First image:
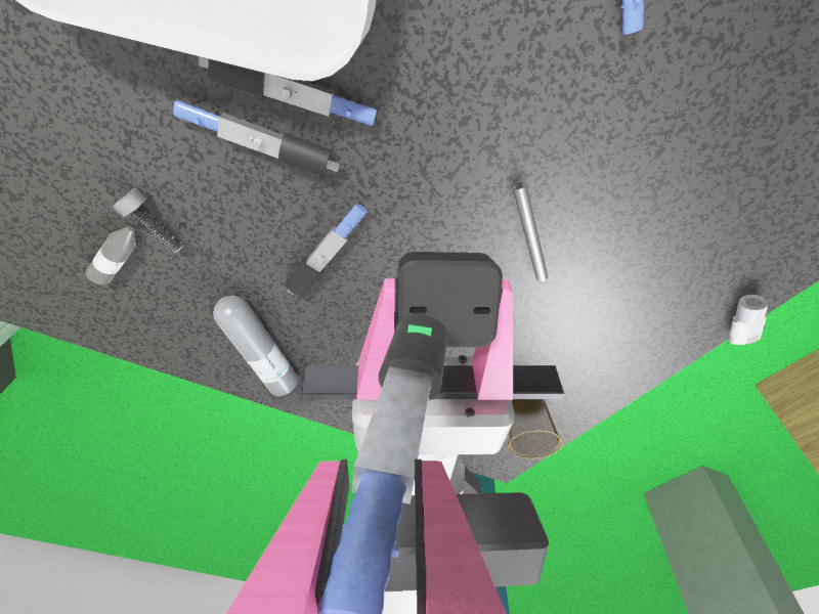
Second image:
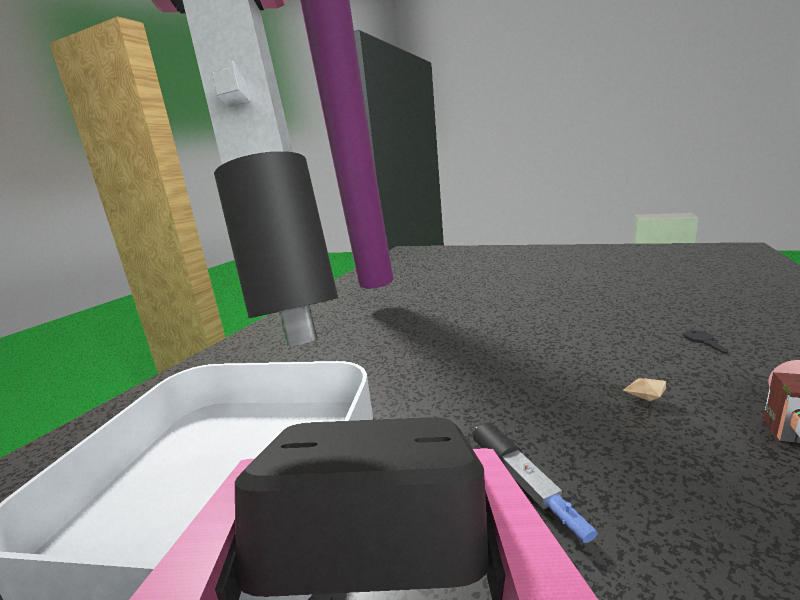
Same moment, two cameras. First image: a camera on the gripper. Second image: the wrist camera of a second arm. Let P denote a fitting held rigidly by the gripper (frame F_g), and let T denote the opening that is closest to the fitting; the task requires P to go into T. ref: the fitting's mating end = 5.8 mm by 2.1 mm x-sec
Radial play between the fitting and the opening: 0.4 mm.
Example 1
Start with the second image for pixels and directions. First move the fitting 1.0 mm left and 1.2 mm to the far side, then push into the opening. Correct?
Not yet. That move goes the wrong way. Tilt the fitting's rear end 12° right, pivoting on its leading end. Turn it 5° counterclockwise, as seen from its rear end. Move the fitting 1.0 mm left and 1.2 mm to the near side. Then push it straight in.

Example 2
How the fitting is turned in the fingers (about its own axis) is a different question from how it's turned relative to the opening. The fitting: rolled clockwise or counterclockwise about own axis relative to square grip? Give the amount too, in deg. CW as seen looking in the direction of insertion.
7° clockwise
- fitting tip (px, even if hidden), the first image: [423, 325]
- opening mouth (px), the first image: [418, 310]
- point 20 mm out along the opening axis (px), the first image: [422, 331]
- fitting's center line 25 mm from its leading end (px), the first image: [413, 364]
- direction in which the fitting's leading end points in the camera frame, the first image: [0.15, -0.40, 0.90]
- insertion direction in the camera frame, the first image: [-0.04, -0.34, 0.94]
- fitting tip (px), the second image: [302, 343]
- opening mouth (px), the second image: [299, 445]
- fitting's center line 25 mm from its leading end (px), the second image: [271, 211]
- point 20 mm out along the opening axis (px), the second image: [296, 334]
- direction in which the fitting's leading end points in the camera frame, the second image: [0.22, 0.97, 0.03]
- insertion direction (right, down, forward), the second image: [0.04, 1.00, -0.05]
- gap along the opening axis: 18.2 mm
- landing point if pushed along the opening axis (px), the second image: [305, 442]
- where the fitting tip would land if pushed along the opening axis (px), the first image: [420, 306]
